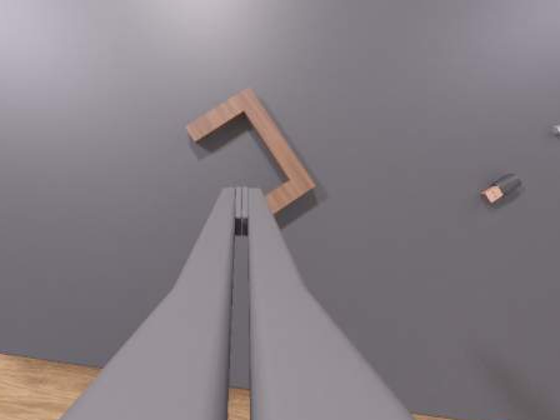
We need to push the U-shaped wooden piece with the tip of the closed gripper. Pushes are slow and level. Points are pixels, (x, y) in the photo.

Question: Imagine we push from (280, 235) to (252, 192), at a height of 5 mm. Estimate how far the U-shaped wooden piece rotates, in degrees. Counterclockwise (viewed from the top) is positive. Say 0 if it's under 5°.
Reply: -12
